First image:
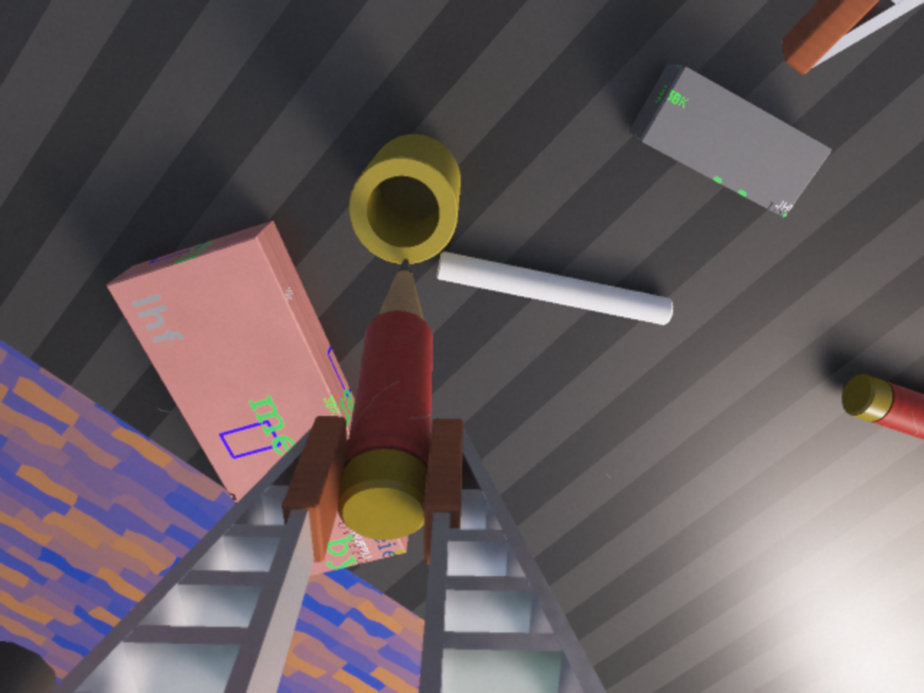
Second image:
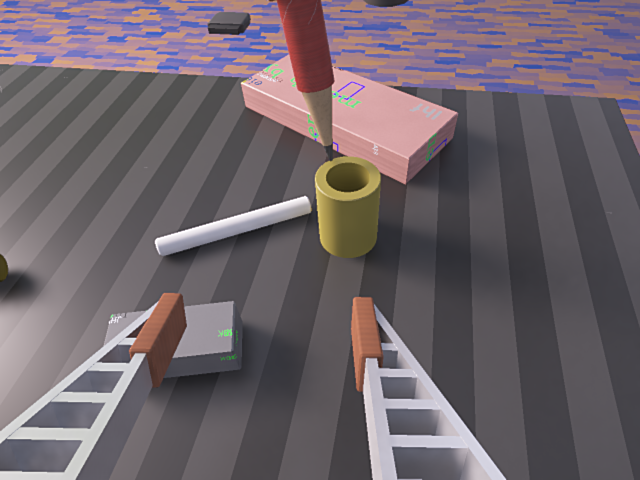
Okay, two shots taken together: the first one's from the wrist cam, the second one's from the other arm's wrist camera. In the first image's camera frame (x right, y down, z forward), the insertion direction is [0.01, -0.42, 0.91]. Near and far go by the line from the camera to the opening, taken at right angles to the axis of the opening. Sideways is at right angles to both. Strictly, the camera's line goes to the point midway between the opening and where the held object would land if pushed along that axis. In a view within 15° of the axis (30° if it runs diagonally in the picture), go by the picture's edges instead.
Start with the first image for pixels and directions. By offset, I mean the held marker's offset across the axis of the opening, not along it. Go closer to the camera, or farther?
Closer.
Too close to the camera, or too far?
Too far.
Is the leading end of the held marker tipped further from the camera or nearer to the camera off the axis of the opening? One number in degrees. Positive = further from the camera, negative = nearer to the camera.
-9
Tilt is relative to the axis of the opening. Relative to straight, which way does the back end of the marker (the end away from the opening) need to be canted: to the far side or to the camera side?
Camera side
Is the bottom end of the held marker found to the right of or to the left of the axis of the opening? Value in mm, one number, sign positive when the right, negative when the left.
+5.0
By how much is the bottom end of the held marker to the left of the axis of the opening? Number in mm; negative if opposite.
-5.0
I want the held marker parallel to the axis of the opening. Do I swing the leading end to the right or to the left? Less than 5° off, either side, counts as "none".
Right
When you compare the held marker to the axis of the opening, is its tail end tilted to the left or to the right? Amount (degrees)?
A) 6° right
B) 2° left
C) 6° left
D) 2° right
A
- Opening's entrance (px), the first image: (403, 212)
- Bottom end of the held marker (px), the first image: (405, 261)
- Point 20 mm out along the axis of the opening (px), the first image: (395, 233)
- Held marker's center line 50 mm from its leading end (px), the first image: (395, 372)
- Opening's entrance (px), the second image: (347, 176)
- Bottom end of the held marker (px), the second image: (331, 160)
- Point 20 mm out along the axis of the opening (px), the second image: (347, 140)
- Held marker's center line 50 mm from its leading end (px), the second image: (309, 52)
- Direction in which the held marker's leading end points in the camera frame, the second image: [0.19, 0.73, 0.66]
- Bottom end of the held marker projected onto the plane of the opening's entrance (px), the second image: (331, 160)
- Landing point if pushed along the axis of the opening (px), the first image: (405, 260)
